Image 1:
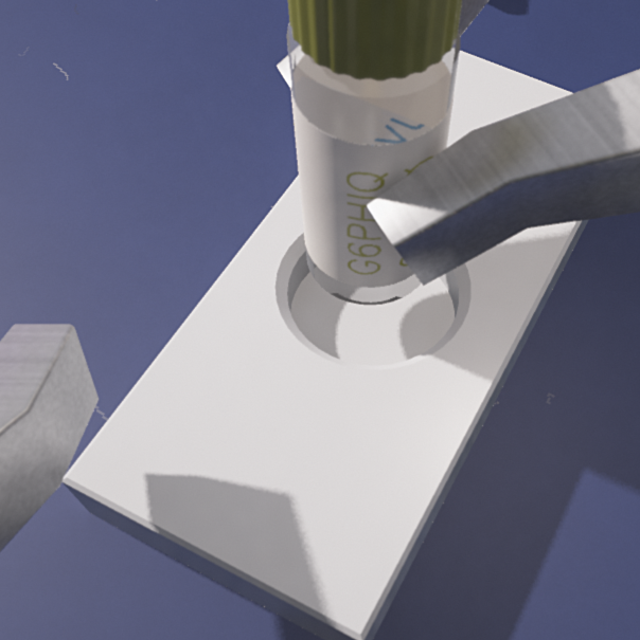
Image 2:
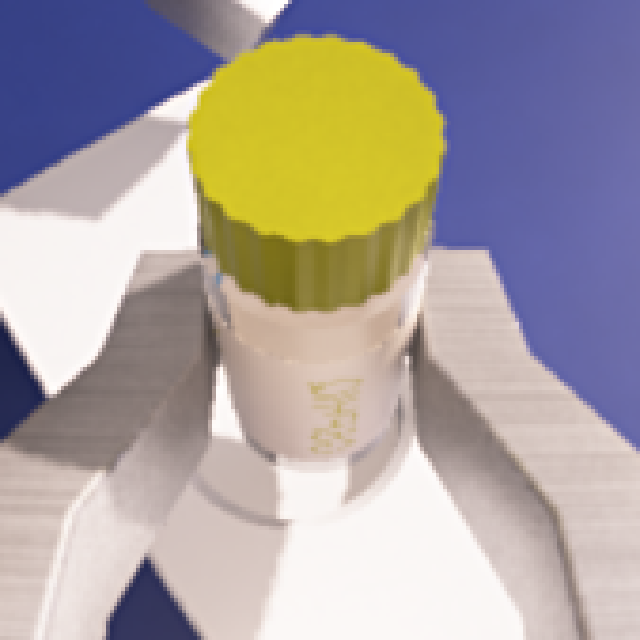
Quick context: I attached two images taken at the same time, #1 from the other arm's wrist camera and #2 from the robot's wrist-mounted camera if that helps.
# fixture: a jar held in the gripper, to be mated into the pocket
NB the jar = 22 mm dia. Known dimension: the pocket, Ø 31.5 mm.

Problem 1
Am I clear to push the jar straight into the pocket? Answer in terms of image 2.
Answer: Yes. It's lined up and straight, so push it straight in.
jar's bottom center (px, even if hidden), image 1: [368, 260]
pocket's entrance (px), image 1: [373, 285]
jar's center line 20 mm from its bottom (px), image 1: [370, 181]
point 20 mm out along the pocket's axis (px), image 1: [375, 209]
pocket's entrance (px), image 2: [291, 404]
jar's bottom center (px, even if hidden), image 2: [313, 400]
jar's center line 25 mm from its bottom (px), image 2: [314, 319]
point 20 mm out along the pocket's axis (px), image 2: [288, 345]
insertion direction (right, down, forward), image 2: [-0.01, 0.41, 0.91]
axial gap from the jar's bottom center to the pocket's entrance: 3 mm
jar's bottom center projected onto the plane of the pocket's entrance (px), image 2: [313, 408]
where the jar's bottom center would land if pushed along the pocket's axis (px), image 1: [368, 271]
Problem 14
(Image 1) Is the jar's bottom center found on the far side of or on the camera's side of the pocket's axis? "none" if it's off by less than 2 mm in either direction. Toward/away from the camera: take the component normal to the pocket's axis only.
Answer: far side
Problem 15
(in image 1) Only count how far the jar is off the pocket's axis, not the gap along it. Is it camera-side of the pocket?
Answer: No.
